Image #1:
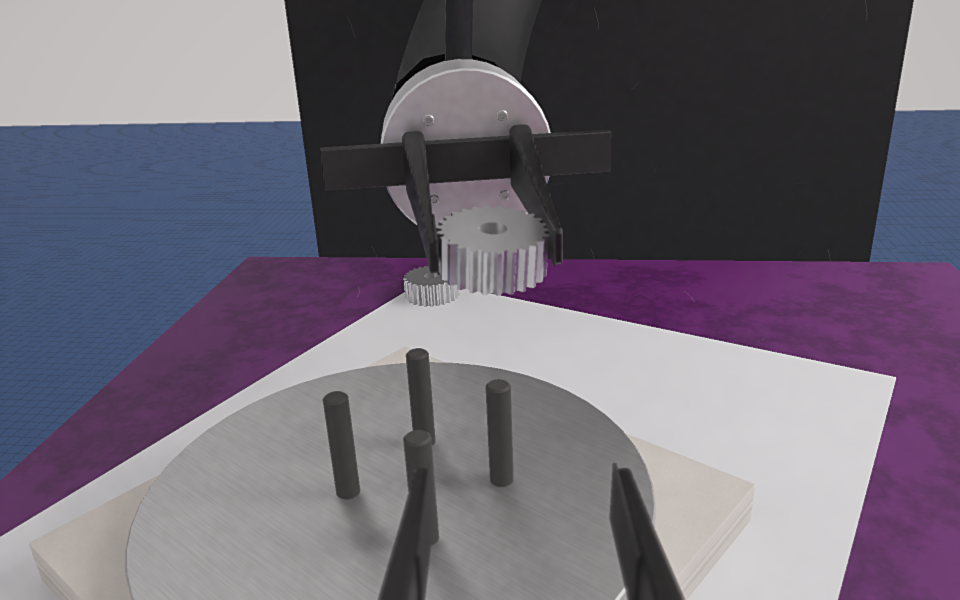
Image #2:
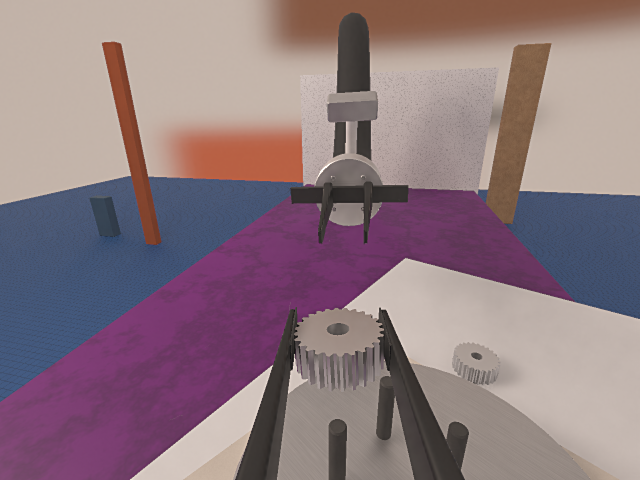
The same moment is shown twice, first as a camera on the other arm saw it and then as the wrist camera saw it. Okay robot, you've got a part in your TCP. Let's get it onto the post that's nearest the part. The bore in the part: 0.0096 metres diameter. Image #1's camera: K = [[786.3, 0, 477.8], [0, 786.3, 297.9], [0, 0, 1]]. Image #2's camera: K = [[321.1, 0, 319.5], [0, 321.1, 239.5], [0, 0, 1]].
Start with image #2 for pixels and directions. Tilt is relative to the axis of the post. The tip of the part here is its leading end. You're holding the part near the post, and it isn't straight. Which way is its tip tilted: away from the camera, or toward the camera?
toward
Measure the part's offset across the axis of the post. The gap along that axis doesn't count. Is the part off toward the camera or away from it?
toward
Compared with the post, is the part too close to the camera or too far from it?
Too close
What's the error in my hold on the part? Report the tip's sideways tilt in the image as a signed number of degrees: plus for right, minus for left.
3°
